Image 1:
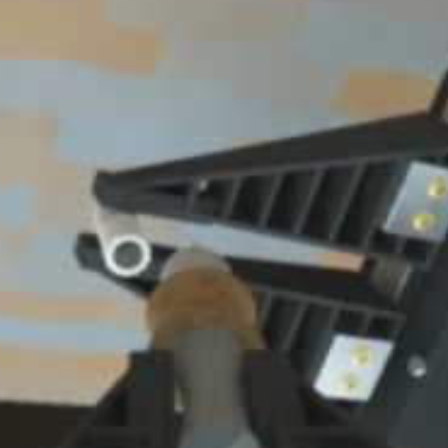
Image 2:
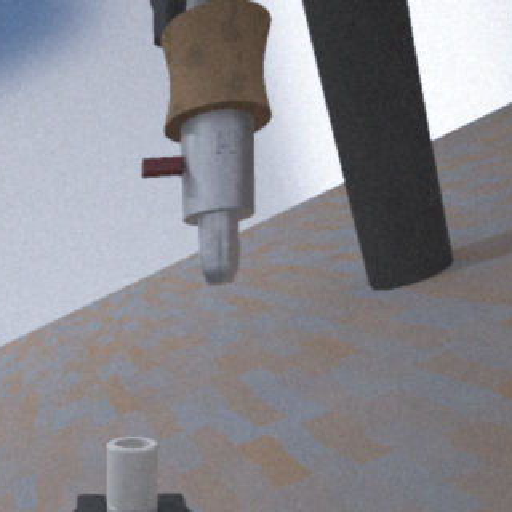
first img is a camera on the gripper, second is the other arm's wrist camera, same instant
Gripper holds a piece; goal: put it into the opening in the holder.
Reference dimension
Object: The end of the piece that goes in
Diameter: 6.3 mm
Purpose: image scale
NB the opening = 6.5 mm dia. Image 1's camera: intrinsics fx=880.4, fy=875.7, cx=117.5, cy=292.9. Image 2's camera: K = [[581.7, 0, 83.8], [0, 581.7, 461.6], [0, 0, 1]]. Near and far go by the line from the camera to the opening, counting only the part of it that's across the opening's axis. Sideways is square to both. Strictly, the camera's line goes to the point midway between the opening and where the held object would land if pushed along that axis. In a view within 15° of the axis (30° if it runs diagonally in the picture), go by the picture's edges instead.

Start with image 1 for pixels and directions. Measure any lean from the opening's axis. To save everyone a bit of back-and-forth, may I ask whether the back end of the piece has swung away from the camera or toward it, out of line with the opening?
Toward
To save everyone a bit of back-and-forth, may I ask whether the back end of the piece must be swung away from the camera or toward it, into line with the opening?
Away
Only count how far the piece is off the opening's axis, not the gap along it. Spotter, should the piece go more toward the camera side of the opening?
No
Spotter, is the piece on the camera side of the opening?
Yes
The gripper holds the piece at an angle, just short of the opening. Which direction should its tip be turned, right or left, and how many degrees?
Left, 8 degrees
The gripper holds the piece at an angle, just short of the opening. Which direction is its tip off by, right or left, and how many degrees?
Right, 8 degrees
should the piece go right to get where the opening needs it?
no
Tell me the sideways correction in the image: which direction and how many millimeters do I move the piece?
Left, 11.2 mm
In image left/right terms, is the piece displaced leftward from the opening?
No
